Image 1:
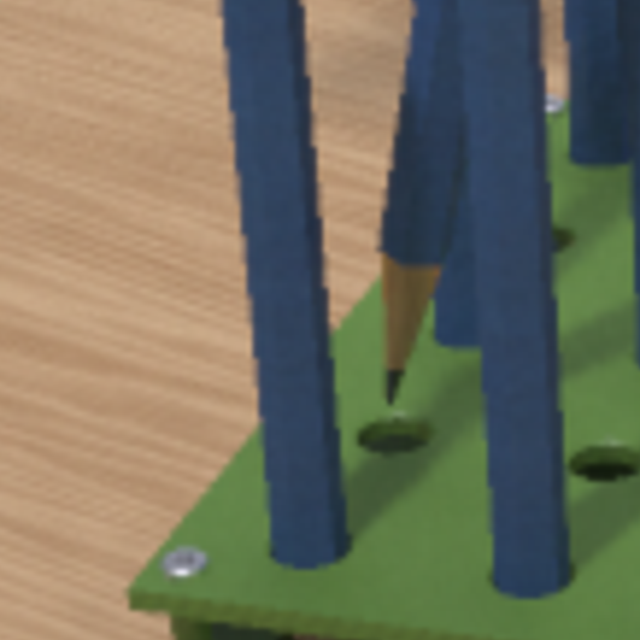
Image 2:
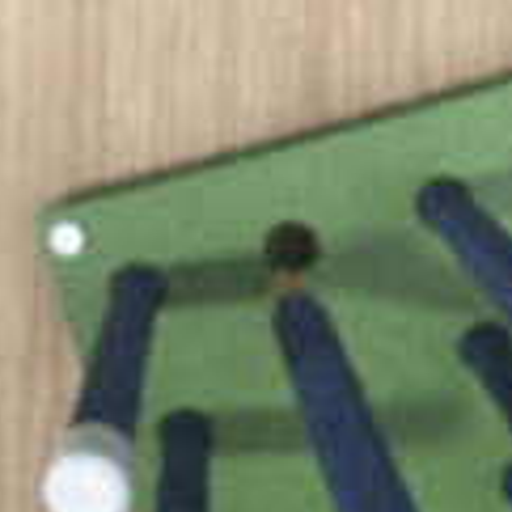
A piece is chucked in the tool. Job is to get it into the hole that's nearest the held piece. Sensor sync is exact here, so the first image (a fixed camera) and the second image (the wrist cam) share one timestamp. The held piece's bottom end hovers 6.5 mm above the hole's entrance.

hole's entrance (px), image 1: (393, 432)
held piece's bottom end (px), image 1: (389, 402)
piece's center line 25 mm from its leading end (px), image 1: (415, 239)
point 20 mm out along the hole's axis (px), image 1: (384, 302)
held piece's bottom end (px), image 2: (279, 264)
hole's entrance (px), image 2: (291, 248)
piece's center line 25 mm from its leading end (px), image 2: (300, 319)
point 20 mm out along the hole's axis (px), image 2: (297, 270)
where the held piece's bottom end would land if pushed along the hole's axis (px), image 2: (277, 257)
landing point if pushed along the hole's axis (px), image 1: (393, 444)
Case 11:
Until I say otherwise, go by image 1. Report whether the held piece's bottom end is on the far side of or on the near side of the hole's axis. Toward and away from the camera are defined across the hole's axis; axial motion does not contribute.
near side
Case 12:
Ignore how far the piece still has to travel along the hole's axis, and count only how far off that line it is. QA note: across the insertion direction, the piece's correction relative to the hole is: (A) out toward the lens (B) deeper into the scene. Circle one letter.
B
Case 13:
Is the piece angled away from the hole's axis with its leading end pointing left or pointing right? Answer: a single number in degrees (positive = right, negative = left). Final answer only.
-11
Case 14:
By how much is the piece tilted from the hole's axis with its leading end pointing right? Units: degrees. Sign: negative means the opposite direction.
-11
